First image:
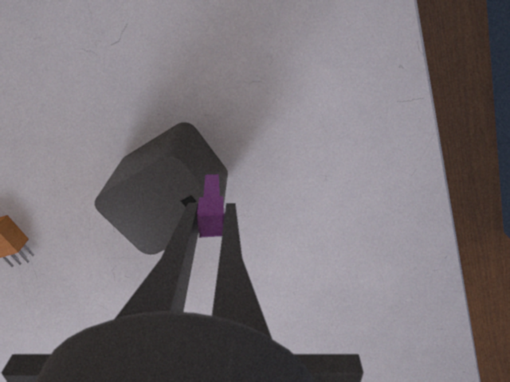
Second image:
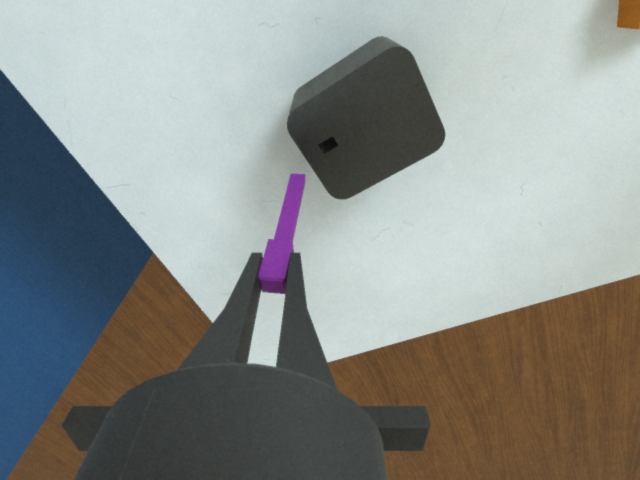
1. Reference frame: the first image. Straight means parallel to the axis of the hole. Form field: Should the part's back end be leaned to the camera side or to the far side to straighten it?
The back end should be leaned 16° to the far side.
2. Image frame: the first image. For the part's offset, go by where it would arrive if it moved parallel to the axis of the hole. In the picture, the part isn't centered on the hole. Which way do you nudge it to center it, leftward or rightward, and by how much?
Leftward, 10.6 mm
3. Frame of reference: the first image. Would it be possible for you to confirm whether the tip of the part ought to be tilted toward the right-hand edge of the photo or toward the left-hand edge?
It ought to be tilted toward the right-hand edge.
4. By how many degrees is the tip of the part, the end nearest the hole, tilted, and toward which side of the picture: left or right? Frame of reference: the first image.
2° to the left
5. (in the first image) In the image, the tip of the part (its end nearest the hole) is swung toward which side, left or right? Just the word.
left
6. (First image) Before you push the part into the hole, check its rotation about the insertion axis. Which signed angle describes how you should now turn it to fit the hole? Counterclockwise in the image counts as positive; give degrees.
+32°
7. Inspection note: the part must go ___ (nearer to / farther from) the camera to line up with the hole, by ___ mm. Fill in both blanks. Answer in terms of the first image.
Farther from, 20.9 mm
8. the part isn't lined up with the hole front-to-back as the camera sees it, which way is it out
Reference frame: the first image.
forward, toward the camera
